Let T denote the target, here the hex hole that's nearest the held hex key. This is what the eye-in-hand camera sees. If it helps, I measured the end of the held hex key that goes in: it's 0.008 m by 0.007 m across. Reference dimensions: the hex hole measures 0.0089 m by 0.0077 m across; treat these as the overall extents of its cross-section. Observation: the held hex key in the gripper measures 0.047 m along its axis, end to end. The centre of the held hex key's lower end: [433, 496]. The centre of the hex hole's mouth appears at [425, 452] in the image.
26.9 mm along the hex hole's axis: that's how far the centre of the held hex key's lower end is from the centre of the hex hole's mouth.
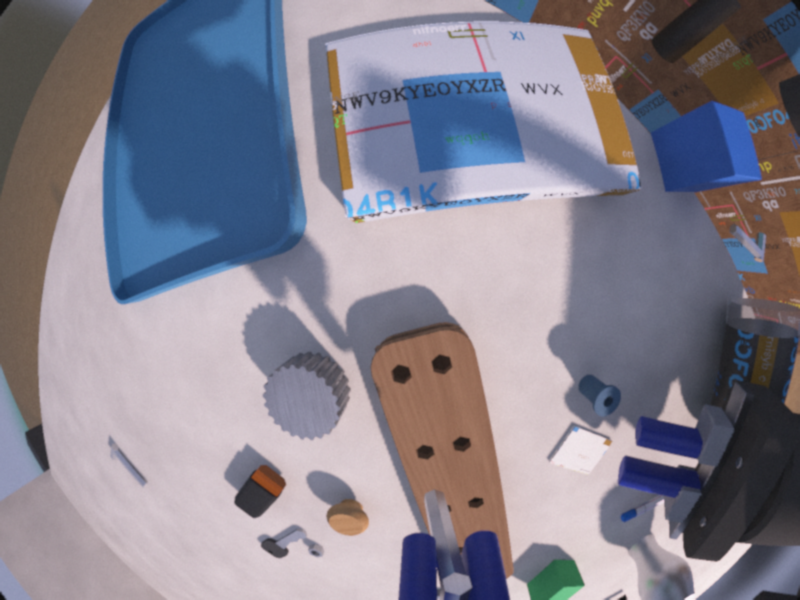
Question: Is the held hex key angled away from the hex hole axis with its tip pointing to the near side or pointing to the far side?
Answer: far side

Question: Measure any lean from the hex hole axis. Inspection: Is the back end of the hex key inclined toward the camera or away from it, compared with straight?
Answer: The back end is inclined 2° toward the camera.

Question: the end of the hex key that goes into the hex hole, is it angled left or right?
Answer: left

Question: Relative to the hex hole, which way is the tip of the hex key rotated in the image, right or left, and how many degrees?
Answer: Left, 7 degrees

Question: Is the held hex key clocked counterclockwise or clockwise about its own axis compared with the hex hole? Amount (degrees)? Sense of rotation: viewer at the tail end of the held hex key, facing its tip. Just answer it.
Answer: clockwise, 16 degrees

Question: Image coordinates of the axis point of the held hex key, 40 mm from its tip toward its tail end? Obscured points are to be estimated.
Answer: [453, 581]

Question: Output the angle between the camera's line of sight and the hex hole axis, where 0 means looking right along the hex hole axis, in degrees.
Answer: 36 degrees

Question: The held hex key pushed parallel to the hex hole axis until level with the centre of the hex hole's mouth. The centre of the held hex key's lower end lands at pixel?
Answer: [432, 455]

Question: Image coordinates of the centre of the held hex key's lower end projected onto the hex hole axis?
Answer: [424, 492]

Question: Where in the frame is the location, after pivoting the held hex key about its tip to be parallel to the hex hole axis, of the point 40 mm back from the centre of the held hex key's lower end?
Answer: [434, 585]
